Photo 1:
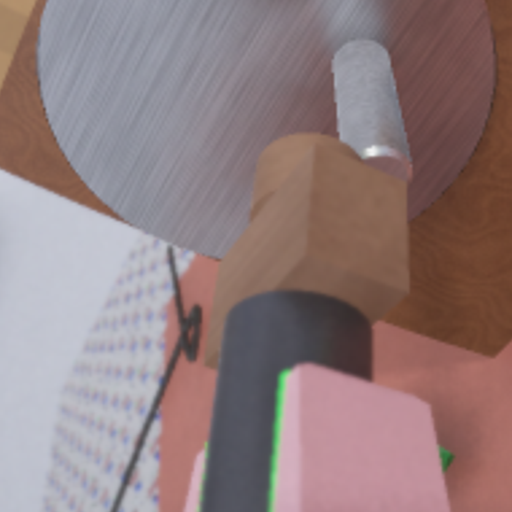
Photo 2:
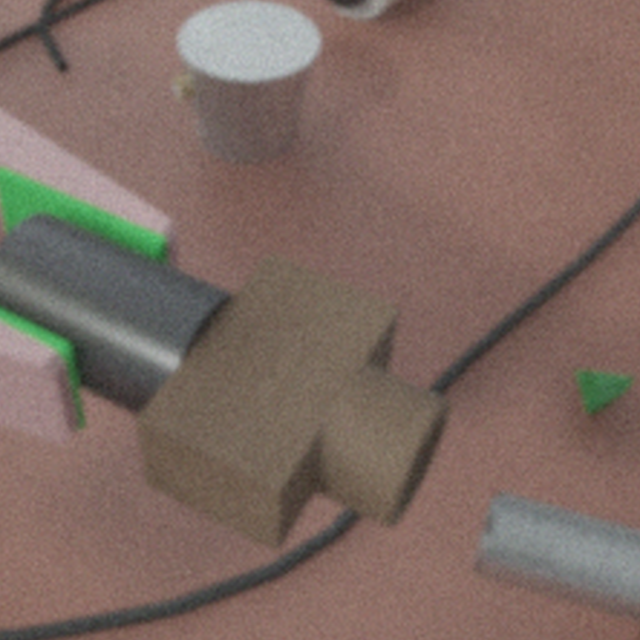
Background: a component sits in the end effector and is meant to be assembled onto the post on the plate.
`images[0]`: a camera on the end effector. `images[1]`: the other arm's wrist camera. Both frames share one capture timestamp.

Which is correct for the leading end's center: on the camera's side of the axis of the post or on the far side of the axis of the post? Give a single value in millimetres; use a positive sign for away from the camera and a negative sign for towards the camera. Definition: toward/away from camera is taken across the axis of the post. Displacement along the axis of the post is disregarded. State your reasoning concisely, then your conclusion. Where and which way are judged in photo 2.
Photo 2: leading end at (422, 465), post at (482, 531)
Photo 1: leading end at (311, 171), post at (378, 178)
Let g be the gap along the axis, d the offset away from photo 2's camera, and s the offset downward in photo 2
s ≈ -5.7 mm
In photo 2 it looks 8.7 mm out along the axis: 1.0 g + 0.04 d = 8.7
In photo 1 it looks -2.5 mm out along the axis: 0.61 g + 0.74 d - 0.26 s = -2.5
Solving: g = 9.2 mm, d = -13.0 mm
Final answer: -13.0

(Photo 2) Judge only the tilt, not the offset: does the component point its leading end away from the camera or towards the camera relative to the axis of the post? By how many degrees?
5 degrees towards

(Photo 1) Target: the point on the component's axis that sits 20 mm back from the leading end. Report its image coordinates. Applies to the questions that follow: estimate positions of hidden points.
(302, 279)

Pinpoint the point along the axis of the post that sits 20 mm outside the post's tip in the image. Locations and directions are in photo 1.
(391, 262)

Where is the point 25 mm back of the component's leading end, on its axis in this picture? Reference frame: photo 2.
(233, 378)

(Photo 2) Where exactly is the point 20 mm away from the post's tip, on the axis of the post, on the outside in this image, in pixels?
(330, 487)

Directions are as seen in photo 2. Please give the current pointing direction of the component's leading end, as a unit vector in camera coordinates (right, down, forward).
[0.89, 0.39, -0.21]

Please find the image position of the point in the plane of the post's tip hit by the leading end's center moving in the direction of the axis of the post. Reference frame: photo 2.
(499, 487)

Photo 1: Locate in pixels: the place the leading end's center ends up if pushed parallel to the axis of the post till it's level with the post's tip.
(309, 136)
